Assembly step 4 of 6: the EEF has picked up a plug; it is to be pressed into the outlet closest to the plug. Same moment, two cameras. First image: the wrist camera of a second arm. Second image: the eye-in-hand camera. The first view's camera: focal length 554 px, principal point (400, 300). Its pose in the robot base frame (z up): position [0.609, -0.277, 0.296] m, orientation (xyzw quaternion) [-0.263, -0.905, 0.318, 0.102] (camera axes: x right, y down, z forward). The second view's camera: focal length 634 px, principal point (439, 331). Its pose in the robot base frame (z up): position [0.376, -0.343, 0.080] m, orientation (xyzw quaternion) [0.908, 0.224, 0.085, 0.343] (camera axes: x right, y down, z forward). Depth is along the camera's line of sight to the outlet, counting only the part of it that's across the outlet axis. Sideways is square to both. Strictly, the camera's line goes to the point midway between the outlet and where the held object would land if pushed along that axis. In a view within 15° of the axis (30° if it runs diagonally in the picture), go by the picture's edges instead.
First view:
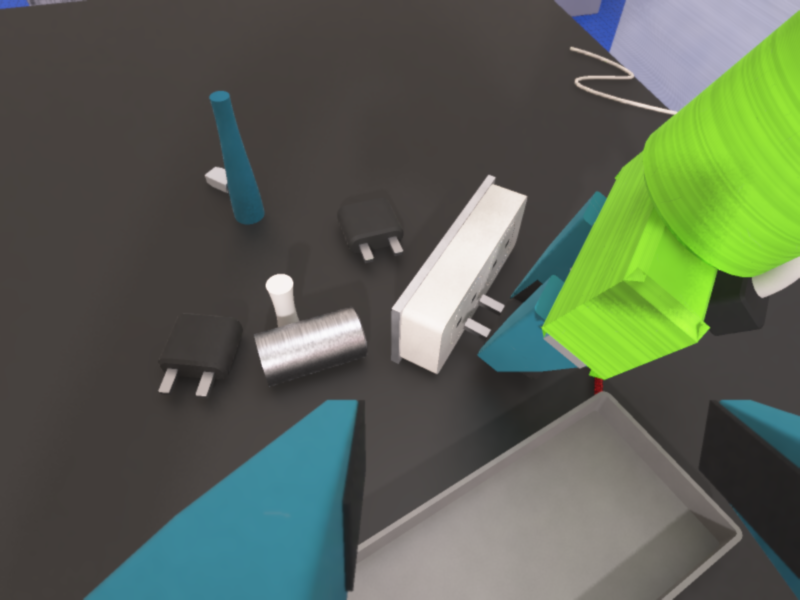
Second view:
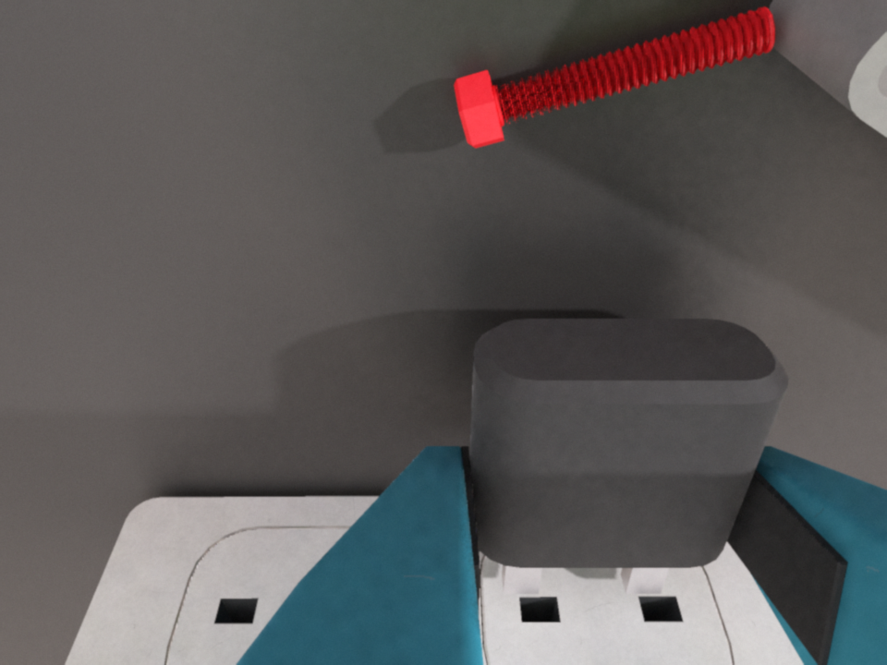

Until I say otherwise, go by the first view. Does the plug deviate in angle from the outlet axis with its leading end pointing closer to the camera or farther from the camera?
closer
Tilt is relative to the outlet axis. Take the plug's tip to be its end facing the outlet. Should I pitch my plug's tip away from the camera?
Yes.
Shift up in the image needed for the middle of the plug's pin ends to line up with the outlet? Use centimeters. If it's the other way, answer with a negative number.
-0.1
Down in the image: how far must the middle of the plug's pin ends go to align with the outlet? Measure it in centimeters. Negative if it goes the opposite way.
0.1
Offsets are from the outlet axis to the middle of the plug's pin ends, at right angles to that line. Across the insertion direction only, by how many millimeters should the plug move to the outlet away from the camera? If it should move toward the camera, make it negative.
-5 mm
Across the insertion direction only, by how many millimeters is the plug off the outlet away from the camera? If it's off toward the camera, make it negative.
+5 mm
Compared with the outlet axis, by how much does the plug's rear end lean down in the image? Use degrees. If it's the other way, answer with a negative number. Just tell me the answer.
4.8
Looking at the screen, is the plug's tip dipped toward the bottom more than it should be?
No
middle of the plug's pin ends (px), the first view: (472, 310)
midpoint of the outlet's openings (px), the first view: (466, 309)
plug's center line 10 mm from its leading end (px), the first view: (486, 318)
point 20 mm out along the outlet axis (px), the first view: (496, 322)
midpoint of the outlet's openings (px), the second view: (600, 609)
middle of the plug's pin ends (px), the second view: (579, 585)
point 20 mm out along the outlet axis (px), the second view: (619, 552)
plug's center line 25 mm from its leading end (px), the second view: (599, 491)
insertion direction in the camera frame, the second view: [0.01, 0.75, 0.66]
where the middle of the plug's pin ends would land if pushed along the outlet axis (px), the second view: (577, 592)
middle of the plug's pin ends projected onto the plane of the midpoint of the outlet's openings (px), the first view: (468, 309)
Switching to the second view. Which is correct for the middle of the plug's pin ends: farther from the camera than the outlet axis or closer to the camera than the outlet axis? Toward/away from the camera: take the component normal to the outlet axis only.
farther
